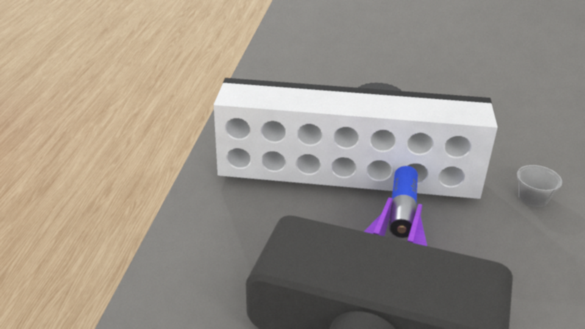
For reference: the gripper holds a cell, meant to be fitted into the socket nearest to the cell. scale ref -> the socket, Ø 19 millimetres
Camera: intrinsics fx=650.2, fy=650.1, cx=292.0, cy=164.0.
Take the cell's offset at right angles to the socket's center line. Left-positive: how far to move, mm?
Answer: -7.1 mm

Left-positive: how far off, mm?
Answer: 7.1 mm

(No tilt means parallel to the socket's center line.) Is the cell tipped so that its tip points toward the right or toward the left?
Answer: Its tip points toward the right.

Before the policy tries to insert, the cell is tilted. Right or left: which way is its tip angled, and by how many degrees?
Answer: Right, 3.9 degrees
